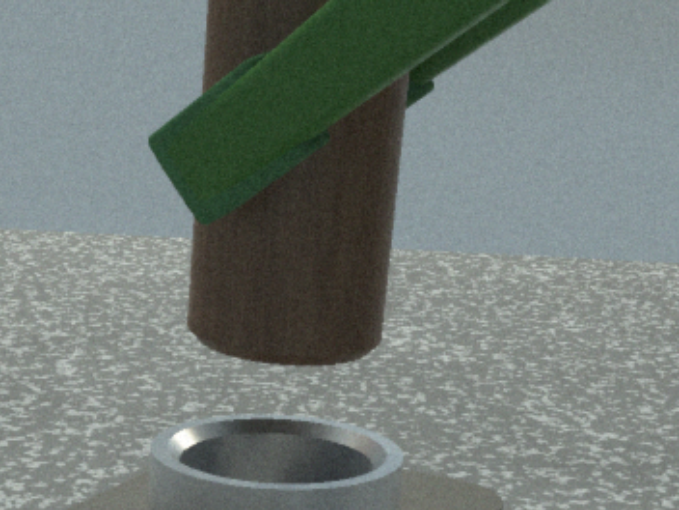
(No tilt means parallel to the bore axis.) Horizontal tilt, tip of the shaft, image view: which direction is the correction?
Right
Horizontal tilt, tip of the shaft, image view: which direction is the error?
Left
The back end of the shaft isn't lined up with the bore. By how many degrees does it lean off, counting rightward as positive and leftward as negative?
+2°
